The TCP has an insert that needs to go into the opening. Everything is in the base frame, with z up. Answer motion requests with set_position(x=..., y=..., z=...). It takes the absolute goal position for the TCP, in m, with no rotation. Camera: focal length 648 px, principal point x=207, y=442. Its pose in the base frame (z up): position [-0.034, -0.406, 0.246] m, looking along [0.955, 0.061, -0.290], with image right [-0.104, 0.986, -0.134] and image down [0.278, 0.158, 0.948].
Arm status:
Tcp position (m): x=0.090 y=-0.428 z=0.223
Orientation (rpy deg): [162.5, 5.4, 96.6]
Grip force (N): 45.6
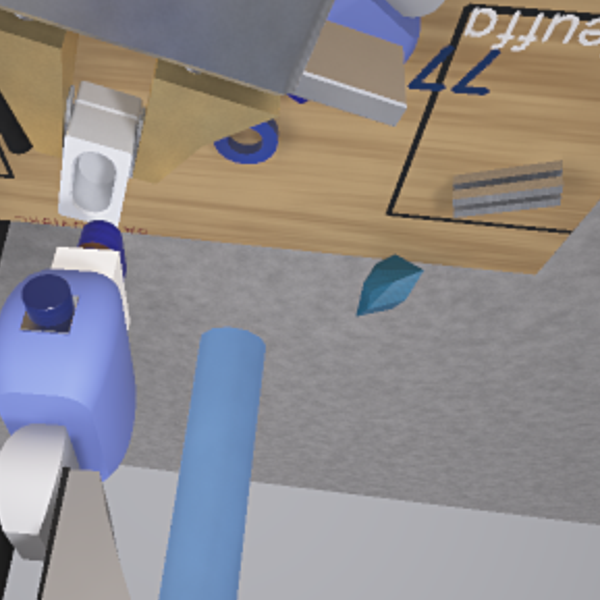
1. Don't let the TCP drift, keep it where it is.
set_position(x=0.090, y=-0.428, z=0.223)
